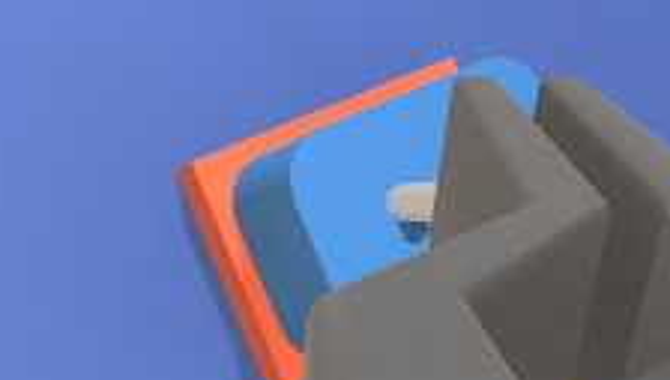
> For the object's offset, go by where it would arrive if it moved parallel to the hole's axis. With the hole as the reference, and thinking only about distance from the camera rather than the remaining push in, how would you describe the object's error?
Closer to the camera than the target
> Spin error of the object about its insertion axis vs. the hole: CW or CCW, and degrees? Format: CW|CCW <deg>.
CW 23
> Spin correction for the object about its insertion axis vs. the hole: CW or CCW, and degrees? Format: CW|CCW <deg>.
CCW 23
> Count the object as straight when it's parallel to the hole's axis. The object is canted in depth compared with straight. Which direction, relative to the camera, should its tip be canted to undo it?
Toward the camera
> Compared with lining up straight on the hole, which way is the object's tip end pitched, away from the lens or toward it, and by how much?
Away from the lens, 16°
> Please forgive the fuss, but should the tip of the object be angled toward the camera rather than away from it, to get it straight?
Yes
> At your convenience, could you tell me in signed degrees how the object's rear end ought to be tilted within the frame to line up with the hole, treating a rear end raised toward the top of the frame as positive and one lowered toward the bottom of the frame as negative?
+5°
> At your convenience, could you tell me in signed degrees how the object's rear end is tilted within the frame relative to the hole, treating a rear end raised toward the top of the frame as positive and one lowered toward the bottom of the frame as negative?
-5°
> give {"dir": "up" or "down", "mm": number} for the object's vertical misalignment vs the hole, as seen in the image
{"dir": "up", "mm": 4}
